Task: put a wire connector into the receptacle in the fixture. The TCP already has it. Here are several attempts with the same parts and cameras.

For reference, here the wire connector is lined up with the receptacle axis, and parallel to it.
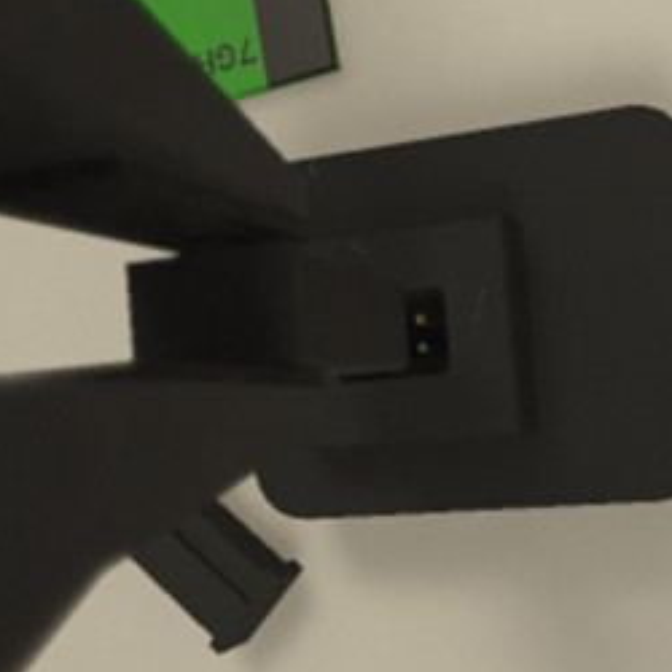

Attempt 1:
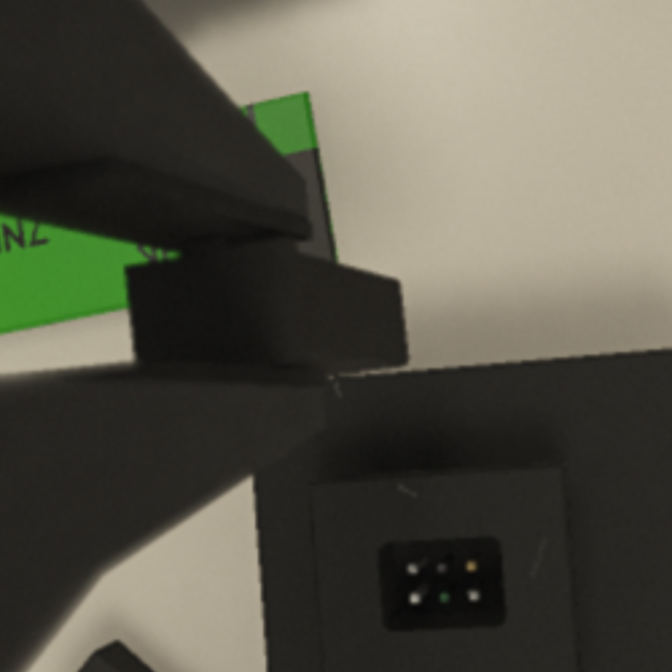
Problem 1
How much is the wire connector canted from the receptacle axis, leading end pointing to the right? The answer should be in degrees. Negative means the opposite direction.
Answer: +10

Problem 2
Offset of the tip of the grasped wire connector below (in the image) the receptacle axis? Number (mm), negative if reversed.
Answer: -25.2

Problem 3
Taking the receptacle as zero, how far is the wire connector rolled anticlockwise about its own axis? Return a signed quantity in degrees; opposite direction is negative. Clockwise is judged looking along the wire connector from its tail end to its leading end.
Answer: +2

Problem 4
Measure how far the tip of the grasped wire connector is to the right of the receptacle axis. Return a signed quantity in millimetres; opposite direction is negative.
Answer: -8.2

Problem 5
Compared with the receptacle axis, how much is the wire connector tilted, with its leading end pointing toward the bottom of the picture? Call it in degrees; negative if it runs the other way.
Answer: -1

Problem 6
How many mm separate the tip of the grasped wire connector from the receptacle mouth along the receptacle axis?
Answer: Unclear when looking along the axis: probably 2 to 16 mm. A look from the side would help.

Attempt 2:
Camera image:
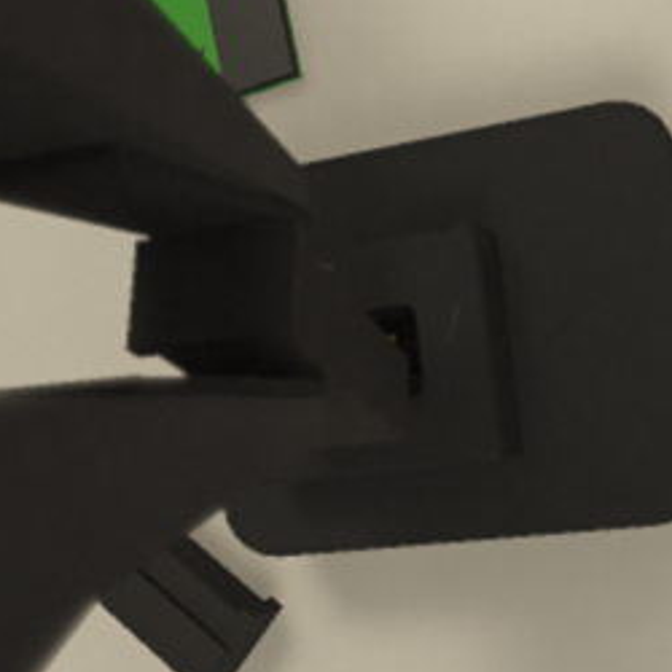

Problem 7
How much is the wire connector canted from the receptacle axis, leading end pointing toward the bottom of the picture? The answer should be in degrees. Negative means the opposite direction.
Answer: +18

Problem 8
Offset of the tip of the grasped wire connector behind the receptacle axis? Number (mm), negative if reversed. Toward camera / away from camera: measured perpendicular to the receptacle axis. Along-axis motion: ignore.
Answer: -0.6

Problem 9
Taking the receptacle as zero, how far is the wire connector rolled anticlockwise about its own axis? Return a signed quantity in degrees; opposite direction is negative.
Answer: -2

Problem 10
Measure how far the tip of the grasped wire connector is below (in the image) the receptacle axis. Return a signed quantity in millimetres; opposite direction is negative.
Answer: +4.4

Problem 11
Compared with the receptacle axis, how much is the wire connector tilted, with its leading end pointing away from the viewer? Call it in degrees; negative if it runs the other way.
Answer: -2
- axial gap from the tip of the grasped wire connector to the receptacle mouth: 4.0 mm

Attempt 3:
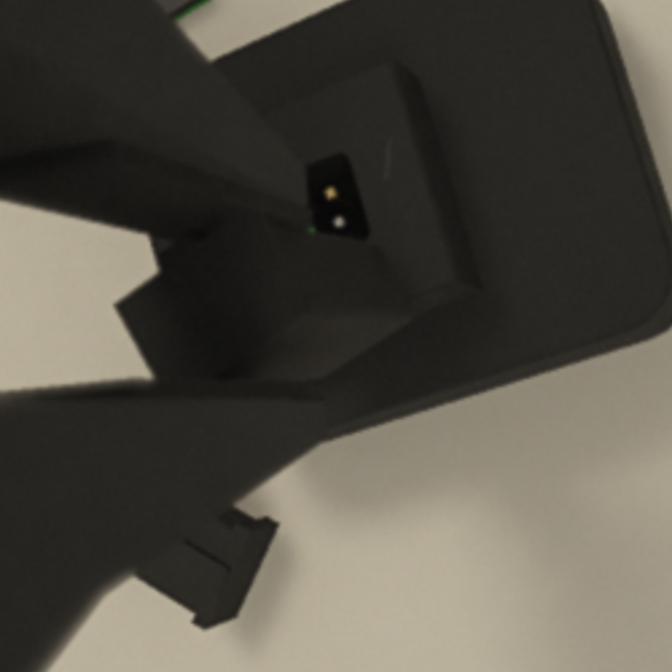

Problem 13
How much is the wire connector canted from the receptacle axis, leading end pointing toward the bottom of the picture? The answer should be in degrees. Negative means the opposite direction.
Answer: -3

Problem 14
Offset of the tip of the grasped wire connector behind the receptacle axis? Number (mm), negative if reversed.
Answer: -7.2

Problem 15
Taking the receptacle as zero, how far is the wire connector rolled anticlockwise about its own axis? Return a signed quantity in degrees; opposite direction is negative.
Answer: +13

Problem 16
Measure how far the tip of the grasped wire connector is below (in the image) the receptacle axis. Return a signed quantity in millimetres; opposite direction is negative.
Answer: +7.7
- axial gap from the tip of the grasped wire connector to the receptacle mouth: 0.5 mm

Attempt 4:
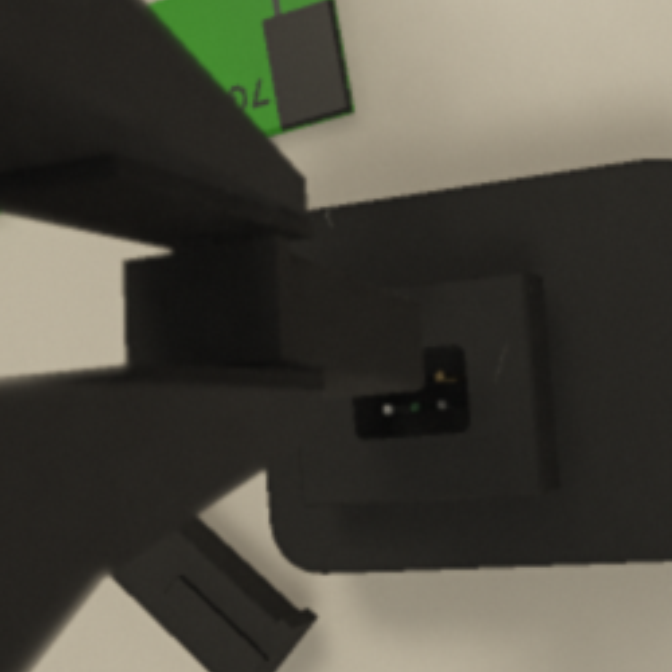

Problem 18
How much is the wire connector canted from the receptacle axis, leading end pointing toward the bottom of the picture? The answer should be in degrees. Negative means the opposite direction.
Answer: +4

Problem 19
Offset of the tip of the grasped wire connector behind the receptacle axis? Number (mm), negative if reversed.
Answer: +0.9

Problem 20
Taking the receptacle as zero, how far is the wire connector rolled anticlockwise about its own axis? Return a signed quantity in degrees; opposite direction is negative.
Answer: 0

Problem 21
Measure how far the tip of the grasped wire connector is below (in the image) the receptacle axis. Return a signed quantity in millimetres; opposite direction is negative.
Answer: -4.0

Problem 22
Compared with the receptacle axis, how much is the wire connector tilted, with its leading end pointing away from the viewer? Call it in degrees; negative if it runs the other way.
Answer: -6
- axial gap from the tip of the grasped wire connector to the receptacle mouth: 11.7 mm

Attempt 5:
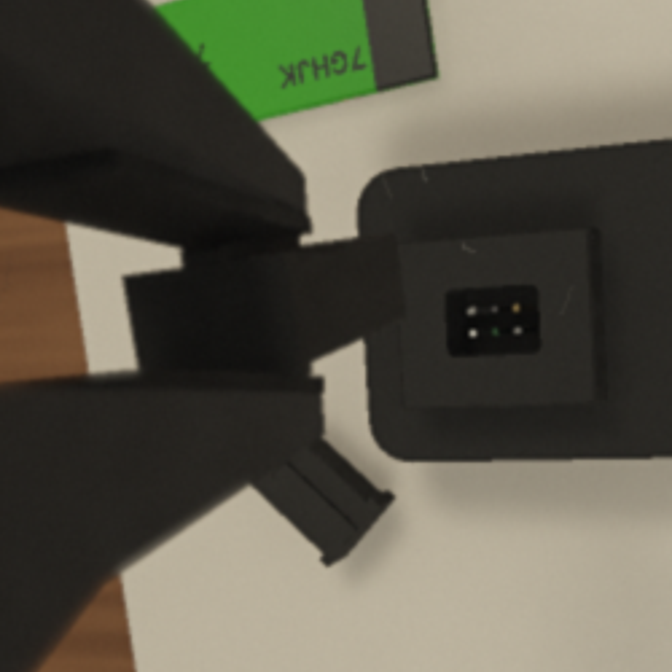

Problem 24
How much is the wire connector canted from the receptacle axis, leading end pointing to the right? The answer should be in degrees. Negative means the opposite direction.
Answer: -1

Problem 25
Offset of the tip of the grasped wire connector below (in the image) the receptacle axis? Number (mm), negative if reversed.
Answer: -4.7

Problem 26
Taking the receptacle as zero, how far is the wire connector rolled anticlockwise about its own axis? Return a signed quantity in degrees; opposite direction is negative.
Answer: +3

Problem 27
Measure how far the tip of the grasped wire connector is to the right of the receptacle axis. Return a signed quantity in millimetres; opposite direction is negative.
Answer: -3.3

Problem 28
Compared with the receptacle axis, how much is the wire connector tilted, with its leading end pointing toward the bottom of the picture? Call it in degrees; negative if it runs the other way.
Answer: -6

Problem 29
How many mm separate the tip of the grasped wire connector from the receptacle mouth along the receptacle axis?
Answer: Unclear when looking along the axis: probably 40 to 58 mm. A look from the side would help.

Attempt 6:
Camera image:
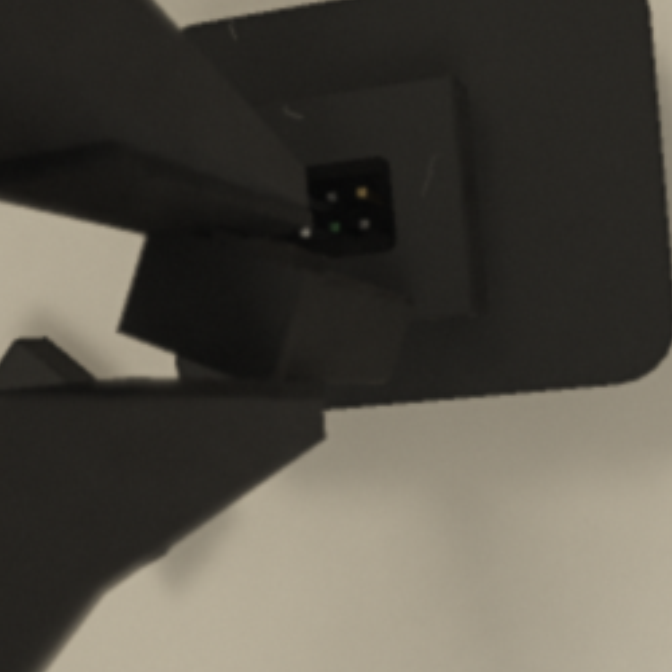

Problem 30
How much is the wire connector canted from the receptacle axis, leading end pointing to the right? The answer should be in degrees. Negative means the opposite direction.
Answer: +7

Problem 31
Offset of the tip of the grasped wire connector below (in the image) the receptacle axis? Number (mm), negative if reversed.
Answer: +10.8

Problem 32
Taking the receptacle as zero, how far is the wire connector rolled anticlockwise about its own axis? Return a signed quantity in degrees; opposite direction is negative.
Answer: -24

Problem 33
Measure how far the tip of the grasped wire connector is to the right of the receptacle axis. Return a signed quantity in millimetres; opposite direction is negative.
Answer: +1.9

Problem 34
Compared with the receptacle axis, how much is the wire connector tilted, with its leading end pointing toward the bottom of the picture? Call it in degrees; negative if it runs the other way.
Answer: +4
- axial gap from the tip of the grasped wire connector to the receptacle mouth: 1.0 mm
